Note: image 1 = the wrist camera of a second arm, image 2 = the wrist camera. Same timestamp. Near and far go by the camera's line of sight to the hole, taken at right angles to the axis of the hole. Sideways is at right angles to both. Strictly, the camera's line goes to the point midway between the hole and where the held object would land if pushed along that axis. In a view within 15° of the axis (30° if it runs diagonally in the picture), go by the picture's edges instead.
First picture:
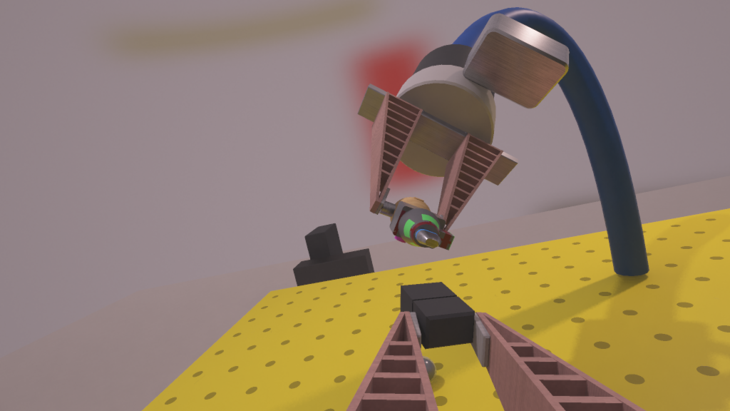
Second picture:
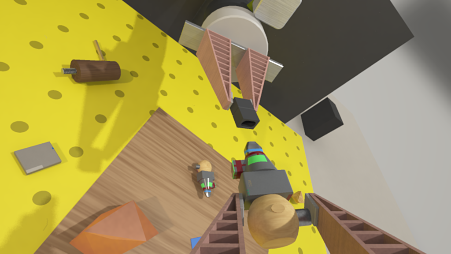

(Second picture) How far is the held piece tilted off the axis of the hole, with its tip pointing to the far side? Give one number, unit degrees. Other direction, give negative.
7
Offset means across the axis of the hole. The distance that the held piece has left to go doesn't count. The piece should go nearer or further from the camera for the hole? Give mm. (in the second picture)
Further, 19.0 mm.
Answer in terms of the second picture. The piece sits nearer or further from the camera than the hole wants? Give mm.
Nearer, 19.0 mm.
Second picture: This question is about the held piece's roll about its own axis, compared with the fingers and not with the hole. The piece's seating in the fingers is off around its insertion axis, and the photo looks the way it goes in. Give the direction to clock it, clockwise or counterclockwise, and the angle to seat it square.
counterclockwise, 6°
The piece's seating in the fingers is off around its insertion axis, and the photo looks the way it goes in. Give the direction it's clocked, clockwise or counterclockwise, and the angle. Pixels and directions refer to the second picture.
clockwise, 6°
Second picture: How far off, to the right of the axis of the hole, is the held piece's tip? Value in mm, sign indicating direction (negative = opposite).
-3.2
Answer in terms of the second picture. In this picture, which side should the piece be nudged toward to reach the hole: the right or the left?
It should be nudged toward the right.
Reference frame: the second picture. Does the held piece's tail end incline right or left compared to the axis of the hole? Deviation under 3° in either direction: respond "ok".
left
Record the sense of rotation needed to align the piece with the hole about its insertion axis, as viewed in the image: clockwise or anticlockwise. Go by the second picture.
clockwise
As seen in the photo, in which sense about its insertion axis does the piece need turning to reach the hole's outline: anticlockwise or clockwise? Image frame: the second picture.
clockwise
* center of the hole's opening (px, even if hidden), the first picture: (421, 297)
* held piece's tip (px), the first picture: (432, 243)
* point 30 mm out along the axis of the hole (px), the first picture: (395, 268)
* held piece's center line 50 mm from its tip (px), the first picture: (409, 216)
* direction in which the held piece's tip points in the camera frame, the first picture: [0.07, 0.20, -0.98]
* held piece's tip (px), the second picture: (251, 143)
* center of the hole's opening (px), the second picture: (248, 124)
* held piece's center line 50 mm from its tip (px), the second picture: (274, 226)
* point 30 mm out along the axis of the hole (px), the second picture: (262, 157)
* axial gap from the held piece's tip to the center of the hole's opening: 27.4 mm
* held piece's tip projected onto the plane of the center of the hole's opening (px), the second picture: (238, 111)
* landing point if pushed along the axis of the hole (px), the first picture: (462, 263)
